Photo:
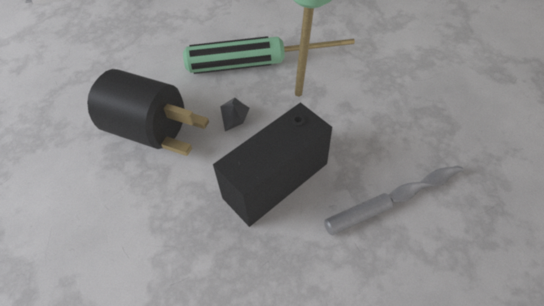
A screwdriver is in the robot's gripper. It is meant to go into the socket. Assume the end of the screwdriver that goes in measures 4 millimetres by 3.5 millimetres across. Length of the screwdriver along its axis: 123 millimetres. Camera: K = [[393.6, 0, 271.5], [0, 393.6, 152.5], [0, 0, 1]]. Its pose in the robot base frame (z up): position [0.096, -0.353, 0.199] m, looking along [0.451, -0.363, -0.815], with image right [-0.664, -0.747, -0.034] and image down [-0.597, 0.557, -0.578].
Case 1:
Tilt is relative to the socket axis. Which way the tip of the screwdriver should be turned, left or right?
It should be turned to the right.
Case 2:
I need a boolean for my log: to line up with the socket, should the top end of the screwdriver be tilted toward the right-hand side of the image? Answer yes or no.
no
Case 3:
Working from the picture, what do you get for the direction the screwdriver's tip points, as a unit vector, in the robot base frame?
[0.04, 0.06, -1.00]
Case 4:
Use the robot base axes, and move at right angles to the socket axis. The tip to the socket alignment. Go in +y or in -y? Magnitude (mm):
-y, 0.7 mm
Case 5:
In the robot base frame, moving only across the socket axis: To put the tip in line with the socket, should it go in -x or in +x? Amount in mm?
+x, 0.3 mm
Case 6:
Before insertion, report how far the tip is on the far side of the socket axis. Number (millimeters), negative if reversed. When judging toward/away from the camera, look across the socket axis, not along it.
-0.7
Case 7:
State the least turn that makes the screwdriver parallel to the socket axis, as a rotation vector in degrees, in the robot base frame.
[-3, 2, 0]
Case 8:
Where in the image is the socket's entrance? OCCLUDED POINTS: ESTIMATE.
(298, 119)
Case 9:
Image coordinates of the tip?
(298, 94)
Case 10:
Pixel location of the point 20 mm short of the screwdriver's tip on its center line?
(302, 63)
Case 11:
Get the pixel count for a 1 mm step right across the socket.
1.9
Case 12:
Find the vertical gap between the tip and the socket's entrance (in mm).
19.8 mm
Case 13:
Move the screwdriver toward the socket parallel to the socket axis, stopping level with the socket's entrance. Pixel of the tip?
(297, 120)
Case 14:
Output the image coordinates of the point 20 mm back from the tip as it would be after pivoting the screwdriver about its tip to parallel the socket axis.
(299, 63)
